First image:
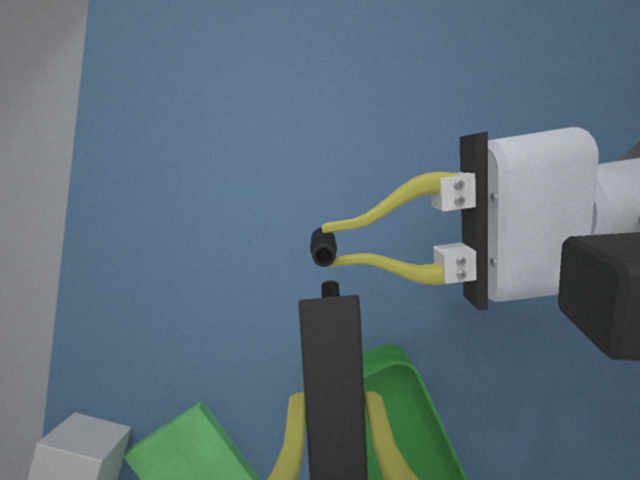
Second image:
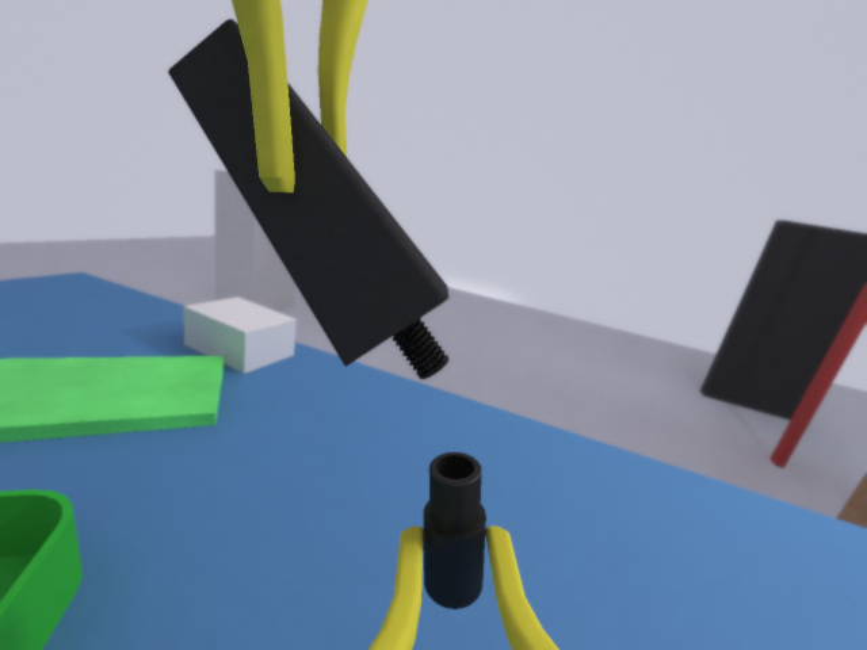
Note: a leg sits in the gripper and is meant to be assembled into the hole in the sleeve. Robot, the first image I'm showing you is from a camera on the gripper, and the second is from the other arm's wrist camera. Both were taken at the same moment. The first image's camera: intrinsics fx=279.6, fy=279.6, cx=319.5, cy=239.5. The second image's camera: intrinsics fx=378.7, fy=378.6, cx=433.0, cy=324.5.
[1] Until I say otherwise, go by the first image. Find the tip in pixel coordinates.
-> (330, 284)
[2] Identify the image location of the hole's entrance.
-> (324, 256)
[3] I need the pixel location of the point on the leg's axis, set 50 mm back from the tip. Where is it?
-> (337, 420)
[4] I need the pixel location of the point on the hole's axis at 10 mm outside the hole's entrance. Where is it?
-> (324, 262)
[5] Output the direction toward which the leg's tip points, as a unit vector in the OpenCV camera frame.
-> [-0.02, -0.76, 0.65]
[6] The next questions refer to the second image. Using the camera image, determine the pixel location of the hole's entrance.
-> (455, 466)
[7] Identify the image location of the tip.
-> (434, 368)
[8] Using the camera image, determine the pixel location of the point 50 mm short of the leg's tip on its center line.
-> (290, 162)
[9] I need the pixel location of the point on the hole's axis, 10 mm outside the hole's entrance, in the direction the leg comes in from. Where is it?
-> (456, 429)
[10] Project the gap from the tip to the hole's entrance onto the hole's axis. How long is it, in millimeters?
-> 25.5 mm
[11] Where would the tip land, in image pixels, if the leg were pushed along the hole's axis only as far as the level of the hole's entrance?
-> (434, 470)
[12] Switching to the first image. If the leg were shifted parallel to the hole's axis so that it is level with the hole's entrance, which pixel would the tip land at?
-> (328, 264)
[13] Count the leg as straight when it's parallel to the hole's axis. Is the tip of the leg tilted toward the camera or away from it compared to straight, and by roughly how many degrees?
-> Toward the camera, 34°
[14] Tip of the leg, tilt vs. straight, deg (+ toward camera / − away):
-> 34°
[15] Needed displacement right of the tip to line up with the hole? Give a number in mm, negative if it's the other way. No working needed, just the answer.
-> -1.7
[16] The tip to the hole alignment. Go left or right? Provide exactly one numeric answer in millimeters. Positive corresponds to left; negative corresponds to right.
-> 1.7
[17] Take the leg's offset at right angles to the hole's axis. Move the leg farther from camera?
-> No
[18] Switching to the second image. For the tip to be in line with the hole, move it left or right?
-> Right
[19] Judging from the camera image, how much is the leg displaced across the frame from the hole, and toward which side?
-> 4.9 mm toward the left
